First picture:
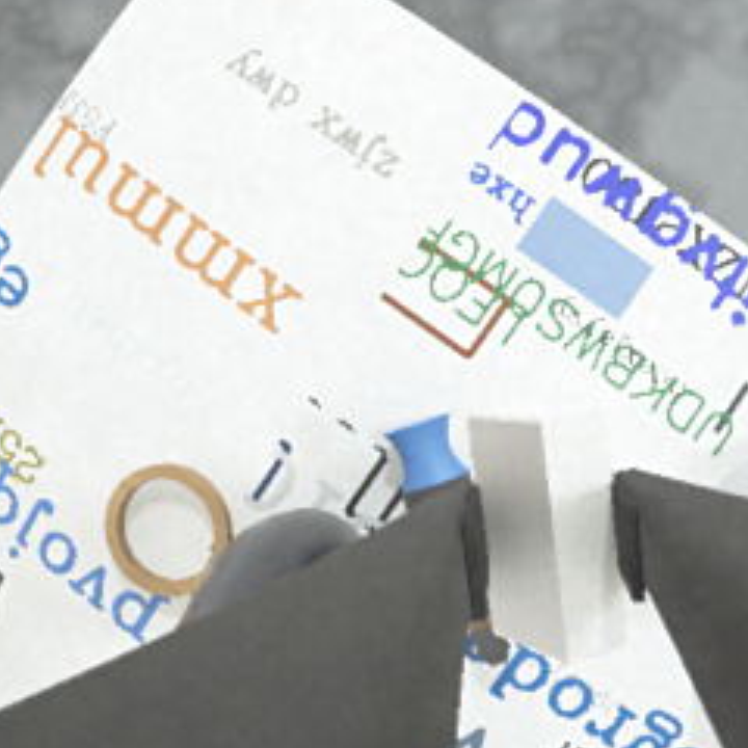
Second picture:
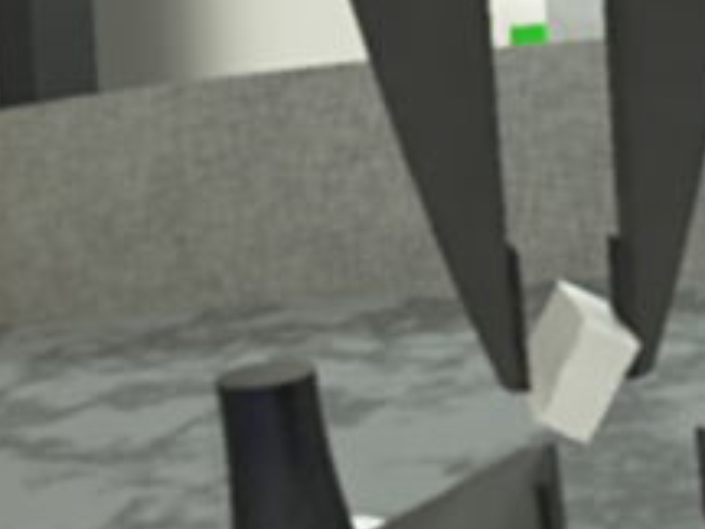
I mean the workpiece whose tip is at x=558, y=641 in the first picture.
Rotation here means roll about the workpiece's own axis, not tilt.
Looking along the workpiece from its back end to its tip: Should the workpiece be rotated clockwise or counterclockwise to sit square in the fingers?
Clockwise
